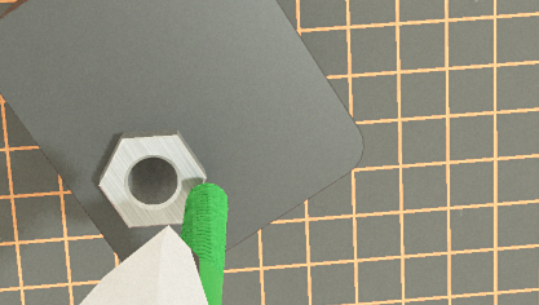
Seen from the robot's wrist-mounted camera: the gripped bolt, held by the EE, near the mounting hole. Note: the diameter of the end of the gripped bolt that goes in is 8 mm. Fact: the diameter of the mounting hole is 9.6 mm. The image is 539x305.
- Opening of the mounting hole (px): x=152, y=182
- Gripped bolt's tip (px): x=207, y=201
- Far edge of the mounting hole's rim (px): x=155, y=206
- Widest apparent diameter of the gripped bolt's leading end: 41 px
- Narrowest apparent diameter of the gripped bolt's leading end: 37 px
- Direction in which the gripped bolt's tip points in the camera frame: [0.06, -0.27, 0.96]
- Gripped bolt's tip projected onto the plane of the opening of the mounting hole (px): x=205, y=193
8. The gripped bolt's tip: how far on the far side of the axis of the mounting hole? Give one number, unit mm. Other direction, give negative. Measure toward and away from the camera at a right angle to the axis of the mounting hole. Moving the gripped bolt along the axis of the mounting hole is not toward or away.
3
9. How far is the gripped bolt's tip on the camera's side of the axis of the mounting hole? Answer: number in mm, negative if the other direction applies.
-3
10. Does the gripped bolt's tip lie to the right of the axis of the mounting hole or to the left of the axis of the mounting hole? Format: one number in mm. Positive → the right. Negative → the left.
10
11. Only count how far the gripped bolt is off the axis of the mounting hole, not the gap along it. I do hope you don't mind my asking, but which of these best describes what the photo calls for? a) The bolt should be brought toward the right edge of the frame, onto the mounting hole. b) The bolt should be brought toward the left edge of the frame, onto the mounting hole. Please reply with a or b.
b
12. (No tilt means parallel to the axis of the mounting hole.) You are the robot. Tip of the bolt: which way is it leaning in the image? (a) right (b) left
a
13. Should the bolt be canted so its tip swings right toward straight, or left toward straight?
Left
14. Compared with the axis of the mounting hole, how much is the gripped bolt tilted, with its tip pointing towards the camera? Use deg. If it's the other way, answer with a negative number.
5
